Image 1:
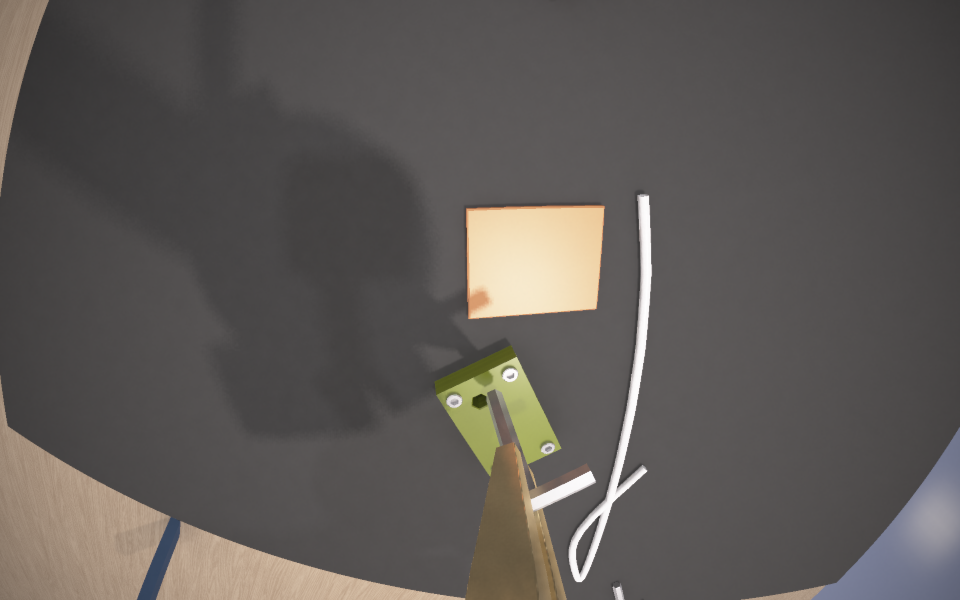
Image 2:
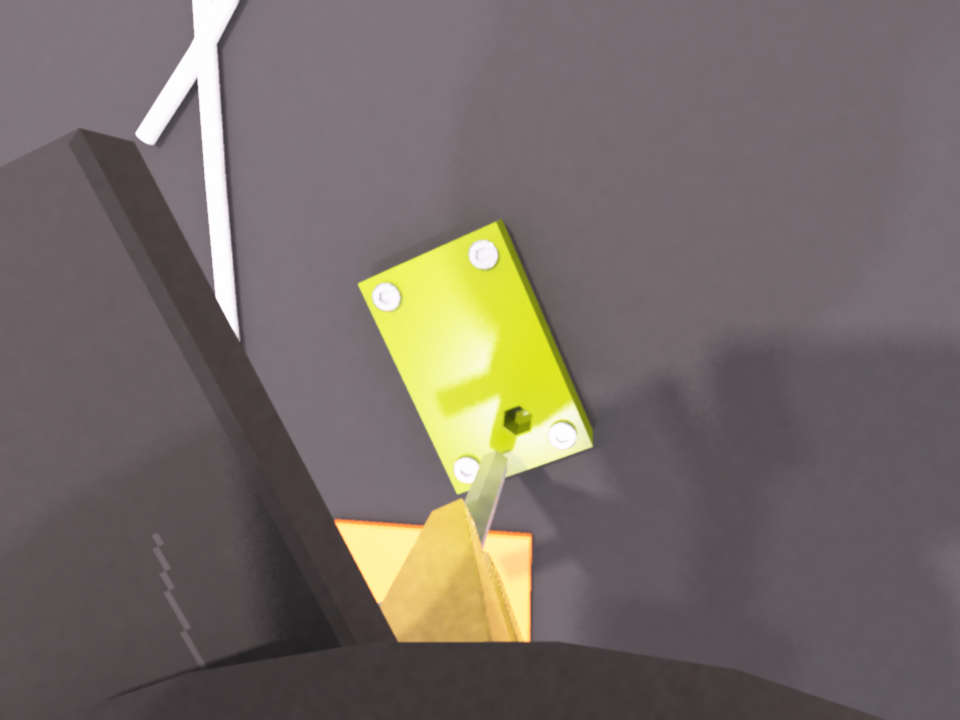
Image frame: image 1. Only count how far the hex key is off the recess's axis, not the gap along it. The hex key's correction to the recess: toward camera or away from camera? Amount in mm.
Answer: Away from camera, 6.7 mm.

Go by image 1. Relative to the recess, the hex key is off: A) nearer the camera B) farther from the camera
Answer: A

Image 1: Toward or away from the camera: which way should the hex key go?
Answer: Away from the camera

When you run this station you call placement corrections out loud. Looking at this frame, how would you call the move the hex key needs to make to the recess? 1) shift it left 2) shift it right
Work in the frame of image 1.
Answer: 1

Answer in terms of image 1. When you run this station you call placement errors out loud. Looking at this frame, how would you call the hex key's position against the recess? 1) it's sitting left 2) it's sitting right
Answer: 2

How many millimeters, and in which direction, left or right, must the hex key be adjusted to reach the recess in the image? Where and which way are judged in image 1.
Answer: 5.9 mm, left
